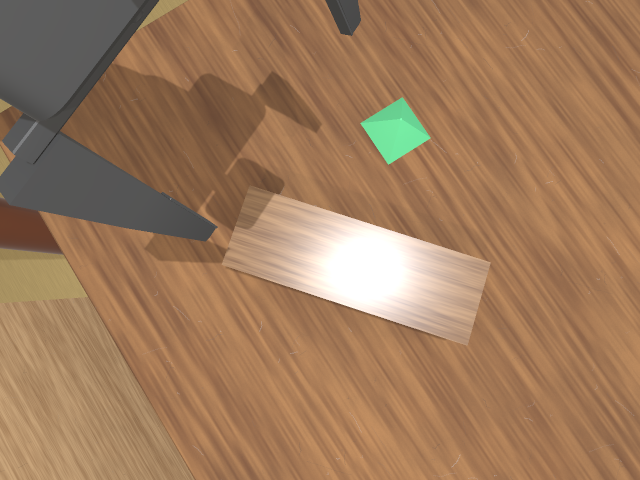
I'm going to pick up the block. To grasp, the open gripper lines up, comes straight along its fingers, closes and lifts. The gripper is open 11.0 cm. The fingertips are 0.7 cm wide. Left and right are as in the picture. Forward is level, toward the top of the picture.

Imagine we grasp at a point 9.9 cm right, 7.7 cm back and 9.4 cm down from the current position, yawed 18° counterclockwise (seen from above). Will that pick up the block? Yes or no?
Yes
